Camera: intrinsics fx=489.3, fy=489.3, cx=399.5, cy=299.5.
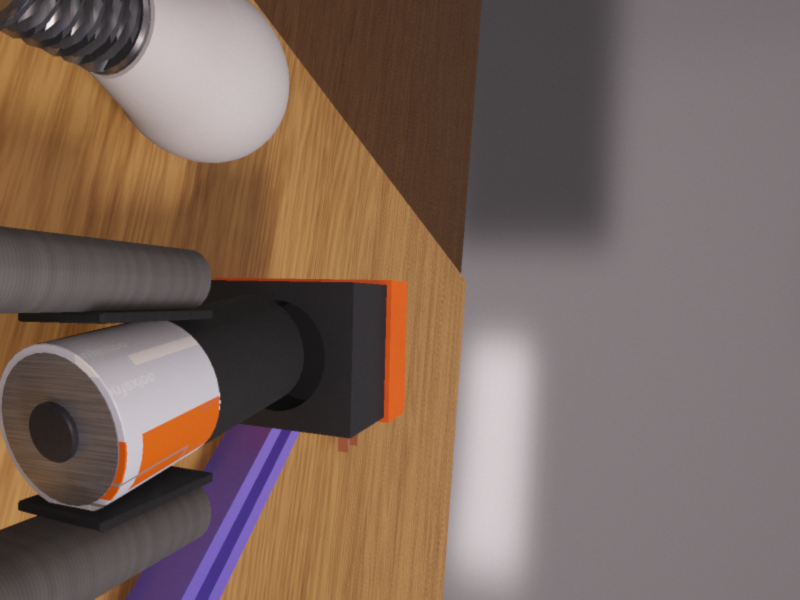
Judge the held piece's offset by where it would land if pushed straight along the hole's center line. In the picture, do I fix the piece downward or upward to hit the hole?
Fix it downward in the picture.

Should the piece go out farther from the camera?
No

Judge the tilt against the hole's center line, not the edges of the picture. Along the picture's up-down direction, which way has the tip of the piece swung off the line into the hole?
Upward

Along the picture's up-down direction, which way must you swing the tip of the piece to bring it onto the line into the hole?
Downward

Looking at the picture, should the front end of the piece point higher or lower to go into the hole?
lower

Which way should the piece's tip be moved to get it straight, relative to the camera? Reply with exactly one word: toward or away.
away
